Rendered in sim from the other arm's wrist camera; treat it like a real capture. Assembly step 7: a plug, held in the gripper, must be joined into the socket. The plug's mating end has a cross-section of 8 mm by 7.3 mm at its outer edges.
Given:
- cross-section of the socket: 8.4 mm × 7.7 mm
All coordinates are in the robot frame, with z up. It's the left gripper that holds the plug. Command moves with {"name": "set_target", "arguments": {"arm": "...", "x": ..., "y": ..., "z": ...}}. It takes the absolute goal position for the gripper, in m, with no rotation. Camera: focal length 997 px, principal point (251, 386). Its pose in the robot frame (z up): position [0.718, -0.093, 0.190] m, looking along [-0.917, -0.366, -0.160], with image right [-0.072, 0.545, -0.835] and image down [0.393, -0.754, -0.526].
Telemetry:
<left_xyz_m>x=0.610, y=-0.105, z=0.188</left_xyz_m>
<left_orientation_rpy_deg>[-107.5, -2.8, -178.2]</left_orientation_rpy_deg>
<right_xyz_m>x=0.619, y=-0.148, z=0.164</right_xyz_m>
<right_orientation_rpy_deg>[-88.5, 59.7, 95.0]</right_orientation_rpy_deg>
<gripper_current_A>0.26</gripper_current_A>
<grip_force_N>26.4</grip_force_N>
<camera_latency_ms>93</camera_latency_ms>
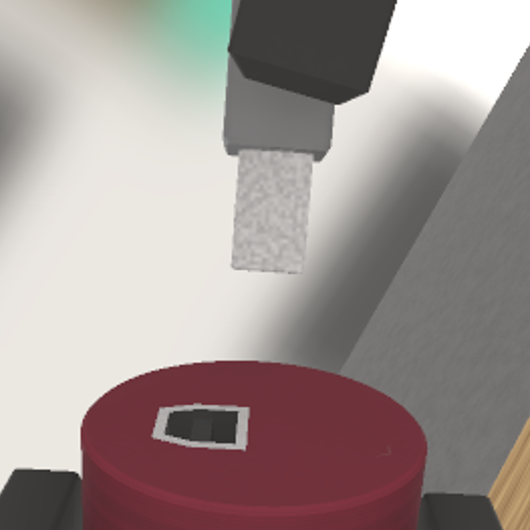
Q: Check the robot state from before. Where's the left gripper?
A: x=0.610, y=-0.105, z=0.188
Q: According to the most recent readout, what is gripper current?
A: 0.26 A
